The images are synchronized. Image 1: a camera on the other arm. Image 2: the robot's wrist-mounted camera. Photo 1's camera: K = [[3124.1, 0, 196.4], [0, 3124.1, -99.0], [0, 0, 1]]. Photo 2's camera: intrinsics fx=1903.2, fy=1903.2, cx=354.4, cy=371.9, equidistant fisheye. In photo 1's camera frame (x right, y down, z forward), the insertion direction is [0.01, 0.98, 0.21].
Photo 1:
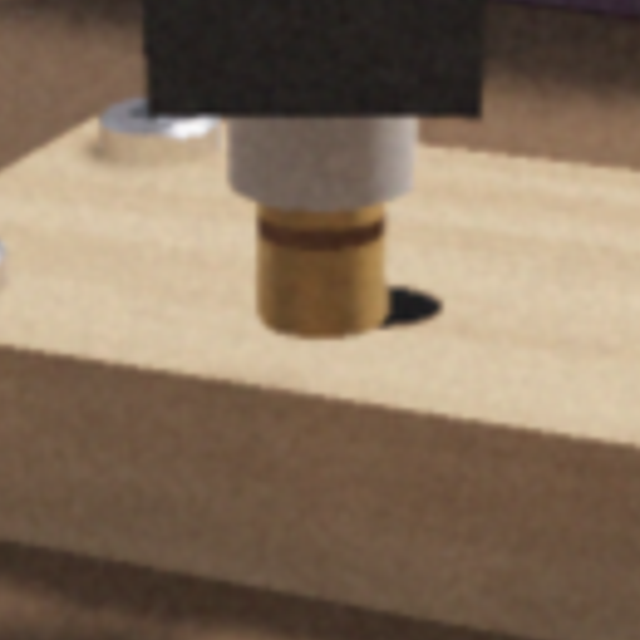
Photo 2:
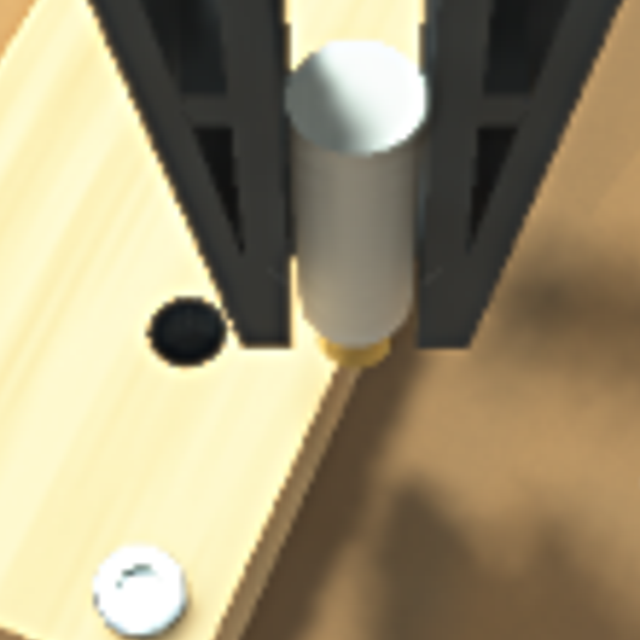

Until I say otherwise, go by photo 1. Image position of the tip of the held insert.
[321, 318]
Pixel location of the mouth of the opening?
[377, 305]
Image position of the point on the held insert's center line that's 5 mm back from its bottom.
[320, 198]
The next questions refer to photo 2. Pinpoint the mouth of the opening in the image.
[187, 331]
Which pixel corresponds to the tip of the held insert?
[354, 336]
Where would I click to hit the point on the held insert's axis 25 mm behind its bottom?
[354, 130]
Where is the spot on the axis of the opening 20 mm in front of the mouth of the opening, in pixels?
[162, 178]
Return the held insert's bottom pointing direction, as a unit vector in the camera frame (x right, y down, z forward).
[0.00, 0.45, 0.89]
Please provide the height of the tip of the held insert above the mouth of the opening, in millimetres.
4 mm
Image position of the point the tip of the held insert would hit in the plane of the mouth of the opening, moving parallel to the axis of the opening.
[354, 360]
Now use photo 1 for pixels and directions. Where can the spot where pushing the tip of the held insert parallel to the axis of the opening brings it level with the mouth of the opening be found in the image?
[321, 404]
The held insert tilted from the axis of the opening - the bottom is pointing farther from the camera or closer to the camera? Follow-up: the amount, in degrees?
0°
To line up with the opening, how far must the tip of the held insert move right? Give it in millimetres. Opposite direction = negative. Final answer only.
2
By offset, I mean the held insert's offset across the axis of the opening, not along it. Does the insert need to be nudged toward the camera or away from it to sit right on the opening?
Away from it
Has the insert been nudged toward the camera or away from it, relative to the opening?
Toward it
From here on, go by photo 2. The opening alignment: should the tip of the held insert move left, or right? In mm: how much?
Left, 11 mm
